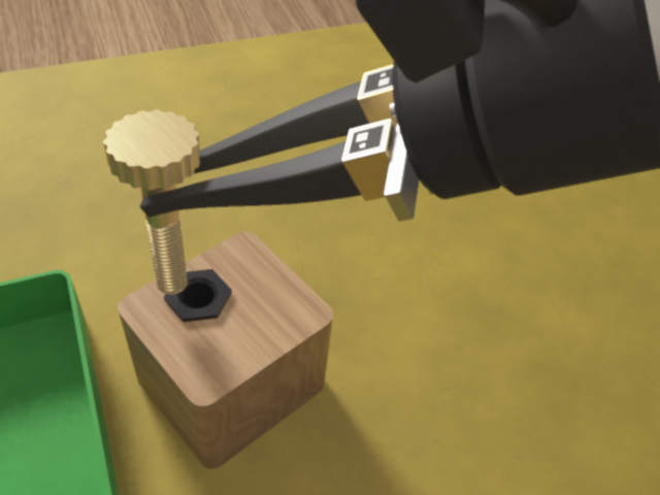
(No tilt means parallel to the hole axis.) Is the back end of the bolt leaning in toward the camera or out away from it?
away
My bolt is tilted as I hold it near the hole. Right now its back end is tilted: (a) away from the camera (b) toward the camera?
a
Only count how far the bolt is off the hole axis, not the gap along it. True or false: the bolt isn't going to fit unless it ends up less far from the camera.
False
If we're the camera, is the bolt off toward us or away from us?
toward us
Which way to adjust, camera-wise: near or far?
Far.
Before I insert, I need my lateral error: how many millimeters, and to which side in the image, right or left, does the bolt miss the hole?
12 mm, left
